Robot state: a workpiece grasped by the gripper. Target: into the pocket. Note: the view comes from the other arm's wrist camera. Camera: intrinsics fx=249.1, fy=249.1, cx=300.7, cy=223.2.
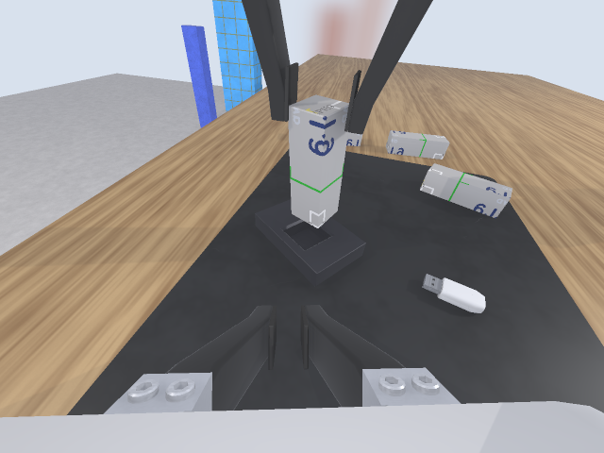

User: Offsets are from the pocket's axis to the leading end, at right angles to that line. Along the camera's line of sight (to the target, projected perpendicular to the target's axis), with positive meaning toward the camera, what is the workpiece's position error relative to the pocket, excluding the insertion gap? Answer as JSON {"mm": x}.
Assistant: {"mm": -4.0}
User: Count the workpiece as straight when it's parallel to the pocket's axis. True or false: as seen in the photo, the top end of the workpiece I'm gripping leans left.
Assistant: True
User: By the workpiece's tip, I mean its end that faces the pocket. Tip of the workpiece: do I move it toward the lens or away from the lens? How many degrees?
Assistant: Toward the lens, 4°
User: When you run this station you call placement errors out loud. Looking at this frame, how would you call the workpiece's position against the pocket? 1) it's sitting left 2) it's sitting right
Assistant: 2
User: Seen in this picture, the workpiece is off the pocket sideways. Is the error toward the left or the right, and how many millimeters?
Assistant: Toward the right, 4.2 mm
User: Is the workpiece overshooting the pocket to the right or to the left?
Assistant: right
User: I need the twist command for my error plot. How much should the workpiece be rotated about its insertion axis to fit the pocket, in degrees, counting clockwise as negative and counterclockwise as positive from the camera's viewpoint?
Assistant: -12°
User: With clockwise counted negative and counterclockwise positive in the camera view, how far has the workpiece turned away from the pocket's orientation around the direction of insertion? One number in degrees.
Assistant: +12°
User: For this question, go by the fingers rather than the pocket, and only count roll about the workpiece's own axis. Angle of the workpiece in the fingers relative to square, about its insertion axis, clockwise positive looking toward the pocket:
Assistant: +23°
